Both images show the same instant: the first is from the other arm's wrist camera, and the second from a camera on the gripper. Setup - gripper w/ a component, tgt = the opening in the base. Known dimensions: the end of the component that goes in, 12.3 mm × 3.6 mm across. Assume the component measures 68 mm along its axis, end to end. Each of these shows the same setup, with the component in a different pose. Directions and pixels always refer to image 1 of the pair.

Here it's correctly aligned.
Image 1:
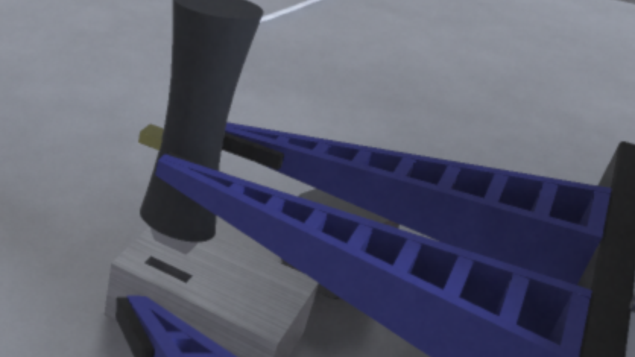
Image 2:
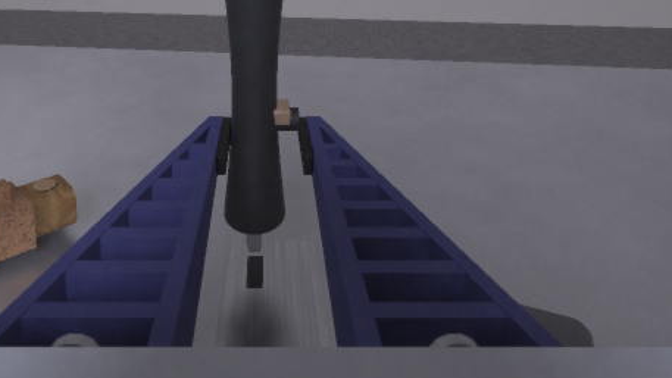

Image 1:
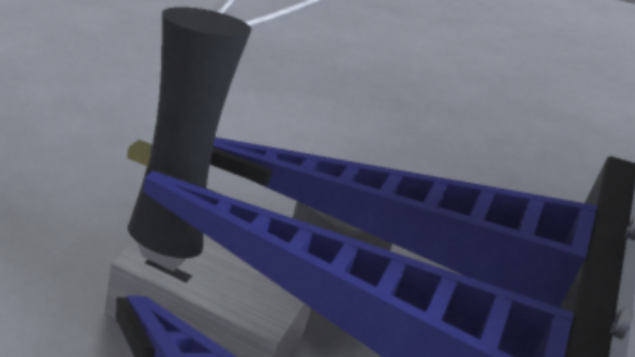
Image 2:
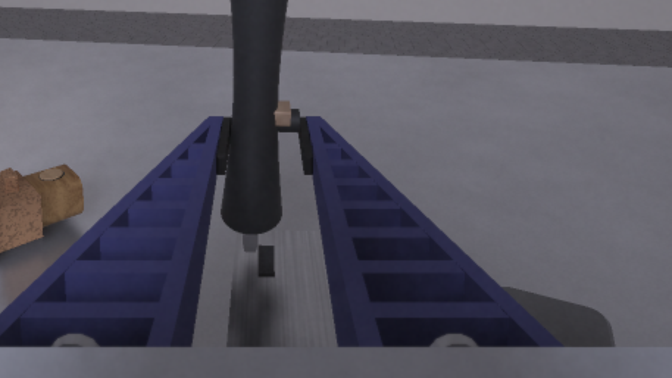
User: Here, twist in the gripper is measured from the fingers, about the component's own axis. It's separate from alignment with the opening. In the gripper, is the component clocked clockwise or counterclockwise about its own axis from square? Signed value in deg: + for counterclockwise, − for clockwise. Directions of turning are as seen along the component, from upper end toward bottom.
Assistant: 0
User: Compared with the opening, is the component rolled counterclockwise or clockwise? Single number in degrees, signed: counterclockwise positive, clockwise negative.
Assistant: 0
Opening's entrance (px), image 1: [168, 269]

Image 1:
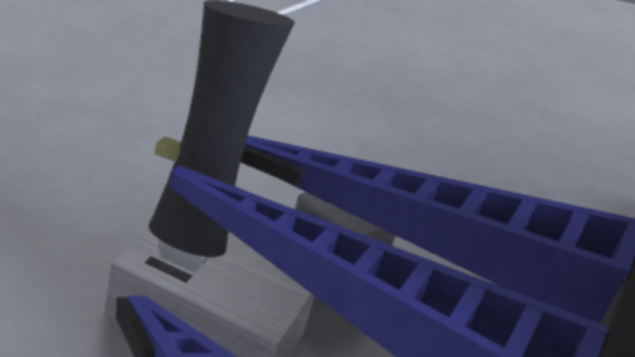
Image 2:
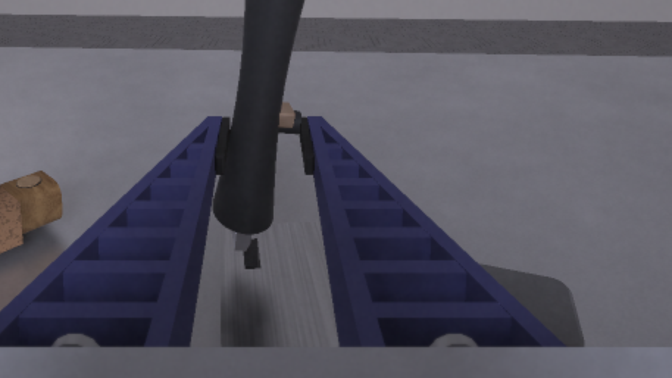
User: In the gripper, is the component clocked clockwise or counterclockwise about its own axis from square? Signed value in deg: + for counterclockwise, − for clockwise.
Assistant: 9
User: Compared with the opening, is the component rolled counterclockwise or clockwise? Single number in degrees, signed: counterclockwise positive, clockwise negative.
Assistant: 4
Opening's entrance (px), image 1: [168, 269]

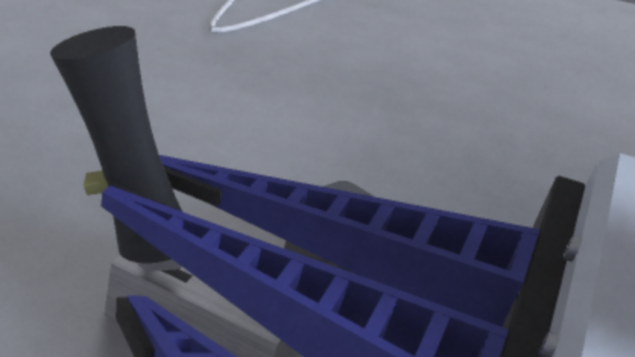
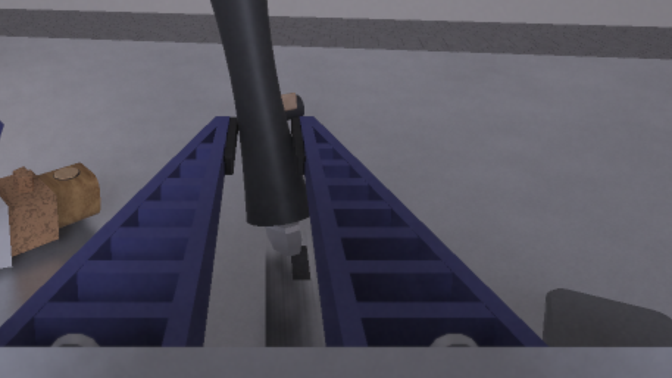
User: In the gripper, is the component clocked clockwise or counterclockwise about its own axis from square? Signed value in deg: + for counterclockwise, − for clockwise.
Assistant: 22
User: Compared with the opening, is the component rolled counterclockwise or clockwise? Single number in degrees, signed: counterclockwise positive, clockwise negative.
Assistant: 24
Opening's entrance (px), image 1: [168, 269]

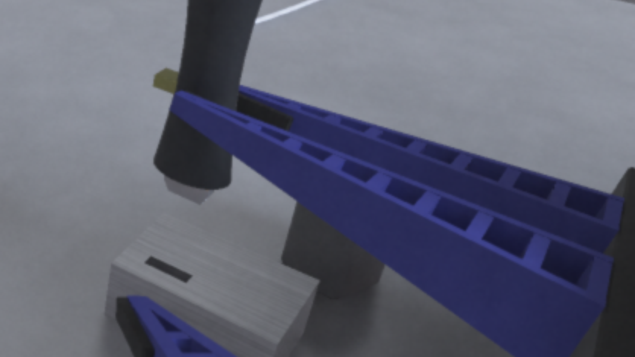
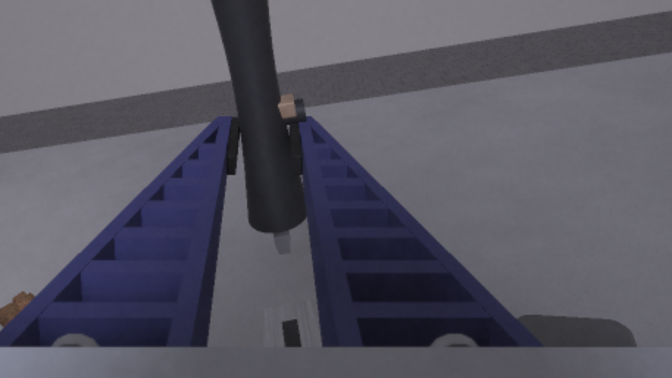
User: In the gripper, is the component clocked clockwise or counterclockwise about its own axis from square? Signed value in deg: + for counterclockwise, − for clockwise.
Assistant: 0
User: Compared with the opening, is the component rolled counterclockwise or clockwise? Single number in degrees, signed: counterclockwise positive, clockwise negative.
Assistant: -3
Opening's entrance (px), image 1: [168, 269]

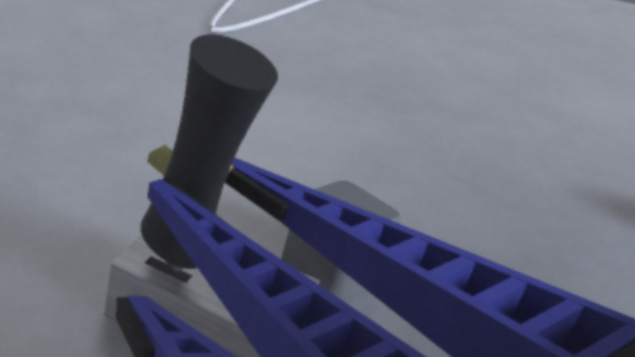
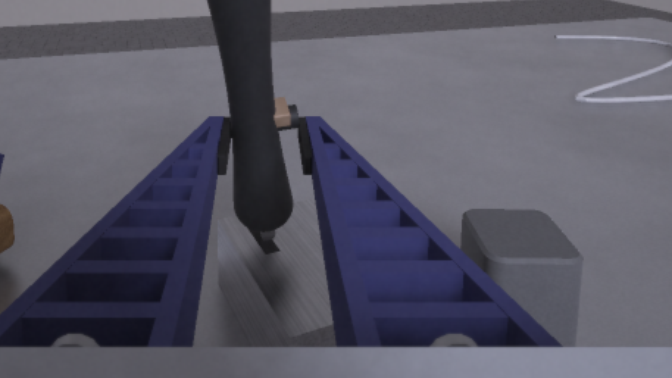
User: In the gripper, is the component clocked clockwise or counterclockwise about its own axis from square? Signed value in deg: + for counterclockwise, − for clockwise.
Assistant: 8
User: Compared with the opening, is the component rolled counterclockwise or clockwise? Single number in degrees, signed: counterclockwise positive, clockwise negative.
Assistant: -16
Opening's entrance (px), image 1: [168, 269]
